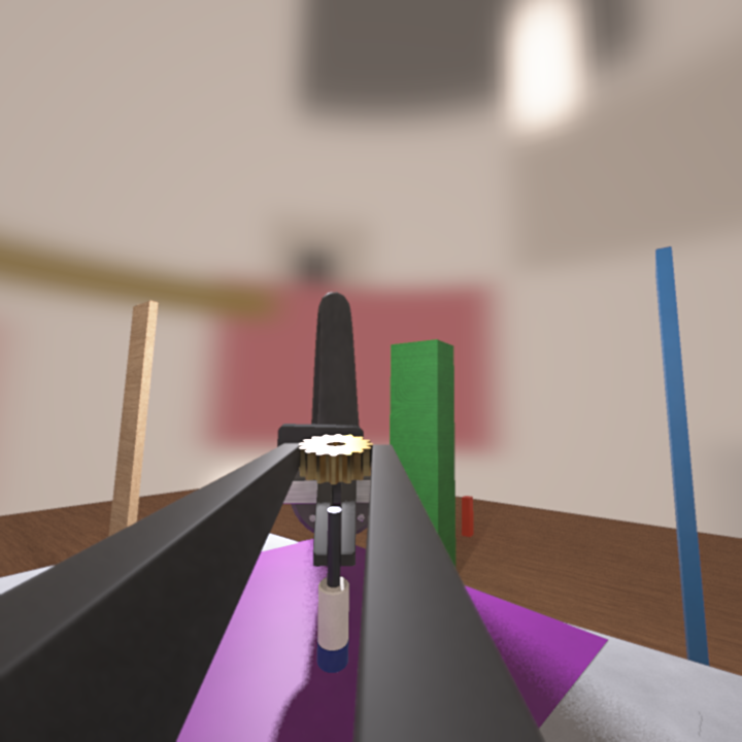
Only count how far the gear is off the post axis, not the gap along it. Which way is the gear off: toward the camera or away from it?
Toward the camera, 35.0 mm.

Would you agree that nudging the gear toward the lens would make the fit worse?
Yes
